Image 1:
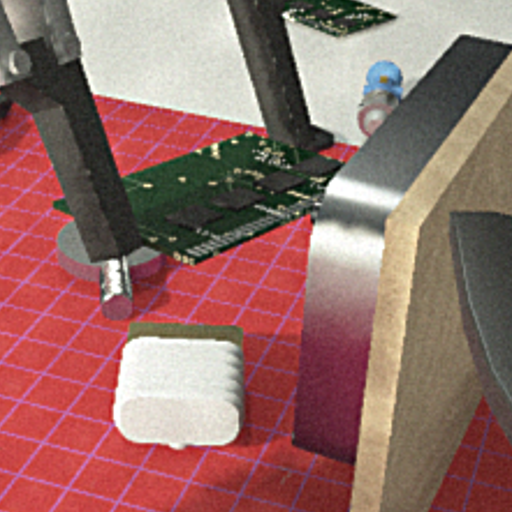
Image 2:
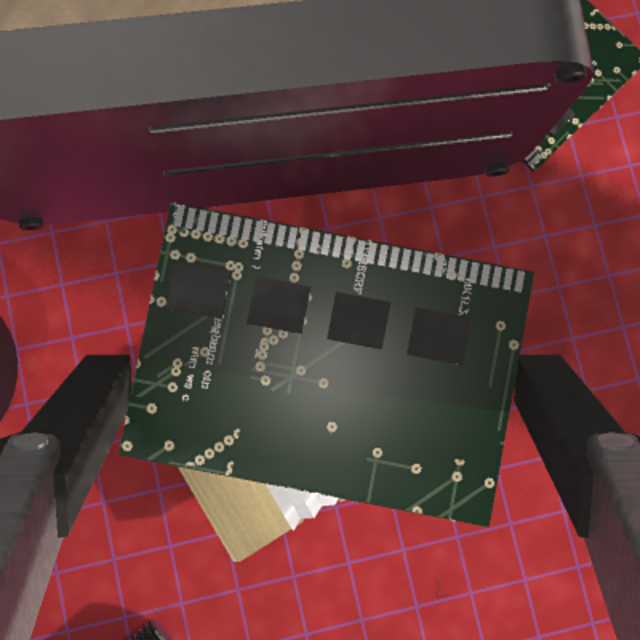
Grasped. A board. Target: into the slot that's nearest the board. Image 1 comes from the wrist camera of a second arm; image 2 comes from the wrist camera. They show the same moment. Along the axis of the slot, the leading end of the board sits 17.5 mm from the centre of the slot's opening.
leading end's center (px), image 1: (297, 216)
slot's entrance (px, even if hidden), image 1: (367, 268)
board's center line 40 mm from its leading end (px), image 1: (169, 171)
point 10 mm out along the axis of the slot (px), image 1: (324, 256)
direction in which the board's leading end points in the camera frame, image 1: [0.76, 0.29, -0.58]
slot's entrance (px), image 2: (341, 153)
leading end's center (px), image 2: (352, 237)
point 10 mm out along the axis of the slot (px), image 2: (348, 205)
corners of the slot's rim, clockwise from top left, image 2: (167, 171), (510, 132), (508, 136), (168, 174)
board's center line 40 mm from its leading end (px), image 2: (308, 465)
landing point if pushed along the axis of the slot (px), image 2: (338, 141)
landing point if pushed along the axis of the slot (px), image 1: (372, 236)
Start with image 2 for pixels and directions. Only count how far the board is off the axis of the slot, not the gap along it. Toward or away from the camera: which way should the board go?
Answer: Away from the camera
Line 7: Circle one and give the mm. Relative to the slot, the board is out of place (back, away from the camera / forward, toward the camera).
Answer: Forward, toward the camera, 7.5 mm
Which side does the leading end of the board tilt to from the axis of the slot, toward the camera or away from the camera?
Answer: toward
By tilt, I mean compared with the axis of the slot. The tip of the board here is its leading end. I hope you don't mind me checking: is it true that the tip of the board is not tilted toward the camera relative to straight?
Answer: No
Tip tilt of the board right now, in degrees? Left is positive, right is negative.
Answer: -19°
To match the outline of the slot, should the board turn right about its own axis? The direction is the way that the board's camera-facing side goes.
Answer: yes
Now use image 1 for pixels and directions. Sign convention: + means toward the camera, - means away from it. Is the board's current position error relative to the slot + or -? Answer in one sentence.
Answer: The error is +.
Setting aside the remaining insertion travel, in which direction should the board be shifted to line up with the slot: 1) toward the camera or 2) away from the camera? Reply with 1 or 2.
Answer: 2
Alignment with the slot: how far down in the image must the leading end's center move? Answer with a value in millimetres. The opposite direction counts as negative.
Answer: +6.9
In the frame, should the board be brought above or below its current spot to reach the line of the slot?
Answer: Below
